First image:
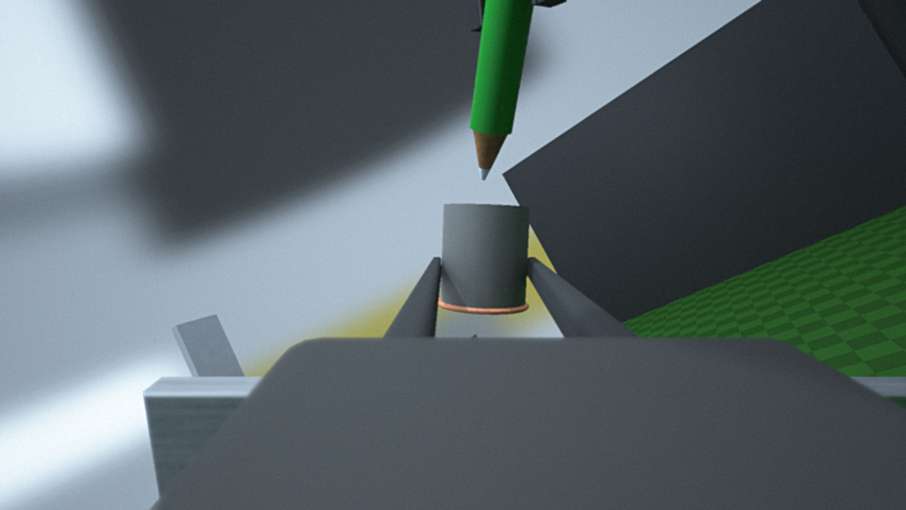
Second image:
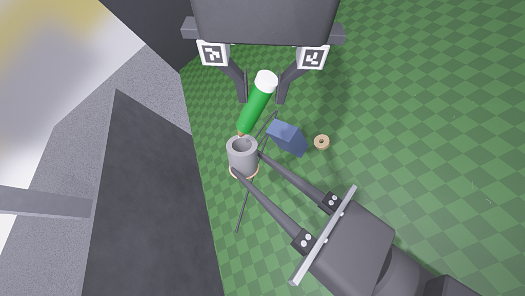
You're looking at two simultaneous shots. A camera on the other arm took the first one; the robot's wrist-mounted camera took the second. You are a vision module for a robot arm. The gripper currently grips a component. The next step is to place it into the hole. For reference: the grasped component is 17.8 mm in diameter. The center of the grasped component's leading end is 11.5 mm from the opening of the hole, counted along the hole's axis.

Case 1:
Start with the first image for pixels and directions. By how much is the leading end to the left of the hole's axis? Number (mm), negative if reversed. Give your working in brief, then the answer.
Leading end at (483, 179), hole at (486, 206)
Gap along the axis ≈ 11.5 mm
Pushed straight in, it lands at (482, 206)
Its miss has a component of 4.5 px left
Scale that way ≈ 2.3 px/mm
Offset = 4.5 / 2.3 = 2.0 mm
Answer: 2.0

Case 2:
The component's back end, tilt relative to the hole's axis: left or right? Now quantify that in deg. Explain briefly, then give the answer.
Leading end at (483, 179)
50 mm back along its center line: (501, 55)
If it were straight, that would be at (487, 62)
The difference has a component of 13.2 px right
At about 2.46 px/mm, that's 13.2 / 2.46 = 5.4 mm
Its back end leans asin(5.4 / 50) = 6° that way, so its leading end points left
Answer: right, 6 degrees

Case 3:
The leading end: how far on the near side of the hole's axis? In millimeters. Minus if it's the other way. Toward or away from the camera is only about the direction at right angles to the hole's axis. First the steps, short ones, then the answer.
The first image: leading end at (483, 179), hole at (486, 206)
The second image: leading end at (239, 137), hole at (241, 144)
Let g be the gap along the axis, d the offset away from the first image's camera, and s the offset to the right in the first image
s ≈ -2.0 mm
In the first image it looks 11.4 mm out along the axis: 1.0 g - 0.05 d = 11.4
In the second image it looks 8.3 mm out along the axis: 0.71 g + 0.56 d + 0.42 s = 8.3
Solving: g = 11.5 mm, d = 1.8 mm
Answer: -1.8

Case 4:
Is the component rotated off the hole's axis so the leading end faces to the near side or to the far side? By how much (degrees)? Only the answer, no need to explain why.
far side, 23 degrees
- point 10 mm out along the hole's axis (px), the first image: (487, 183)
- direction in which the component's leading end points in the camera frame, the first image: [-0.11, 0.88, 0.46]
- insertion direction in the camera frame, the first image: [-0.04, 1.00, 0.06]
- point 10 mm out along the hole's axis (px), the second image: (241, 138)
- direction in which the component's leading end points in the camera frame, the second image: [-0.36, 0.49, 0.79]
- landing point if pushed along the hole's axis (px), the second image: (239, 144)
